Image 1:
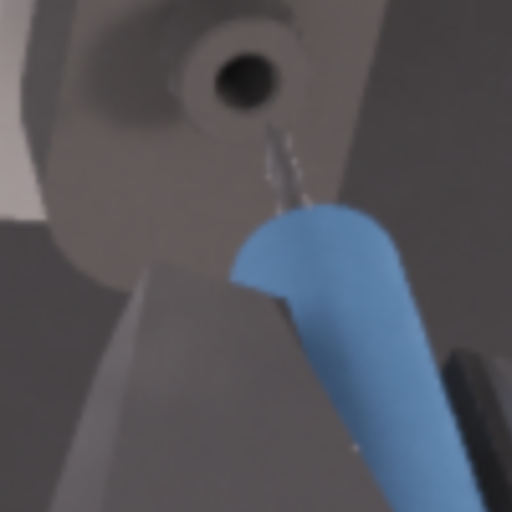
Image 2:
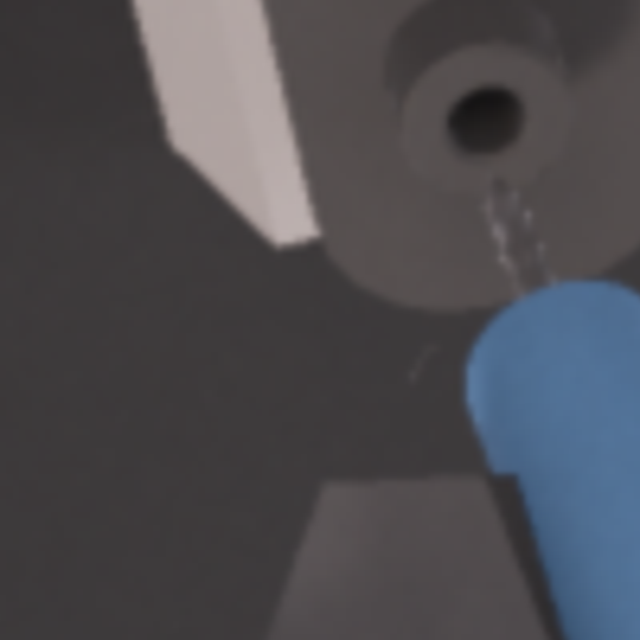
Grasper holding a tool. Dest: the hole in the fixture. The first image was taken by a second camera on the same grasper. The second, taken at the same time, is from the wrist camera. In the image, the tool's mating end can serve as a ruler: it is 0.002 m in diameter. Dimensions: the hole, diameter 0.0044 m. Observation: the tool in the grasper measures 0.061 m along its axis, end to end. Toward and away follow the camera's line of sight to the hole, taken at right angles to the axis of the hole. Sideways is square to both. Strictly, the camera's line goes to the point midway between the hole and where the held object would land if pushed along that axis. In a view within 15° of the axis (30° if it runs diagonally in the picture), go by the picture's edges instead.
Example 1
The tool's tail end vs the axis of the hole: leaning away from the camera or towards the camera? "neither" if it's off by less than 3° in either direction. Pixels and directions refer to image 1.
neither
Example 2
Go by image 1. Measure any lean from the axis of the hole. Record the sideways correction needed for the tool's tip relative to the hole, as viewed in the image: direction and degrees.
Left, 4°
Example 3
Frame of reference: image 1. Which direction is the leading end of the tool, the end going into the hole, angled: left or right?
right
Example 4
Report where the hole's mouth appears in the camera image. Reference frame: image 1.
[246, 84]
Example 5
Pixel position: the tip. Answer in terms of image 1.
[269, 122]
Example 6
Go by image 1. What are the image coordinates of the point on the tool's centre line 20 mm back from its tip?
[314, 276]
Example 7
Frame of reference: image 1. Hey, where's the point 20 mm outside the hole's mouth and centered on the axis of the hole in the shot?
[303, 219]
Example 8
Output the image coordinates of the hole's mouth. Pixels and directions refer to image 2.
[488, 124]
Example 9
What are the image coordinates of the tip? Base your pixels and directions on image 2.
[492, 177]
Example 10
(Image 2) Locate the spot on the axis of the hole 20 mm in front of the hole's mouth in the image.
[549, 327]
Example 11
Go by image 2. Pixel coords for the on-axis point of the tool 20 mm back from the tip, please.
[569, 370]
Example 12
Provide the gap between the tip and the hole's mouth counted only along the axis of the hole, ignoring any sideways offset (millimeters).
5.5
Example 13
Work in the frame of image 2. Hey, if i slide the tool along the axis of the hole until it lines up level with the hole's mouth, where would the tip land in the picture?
[476, 124]
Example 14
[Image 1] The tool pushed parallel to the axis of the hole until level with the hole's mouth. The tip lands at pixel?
[254, 87]
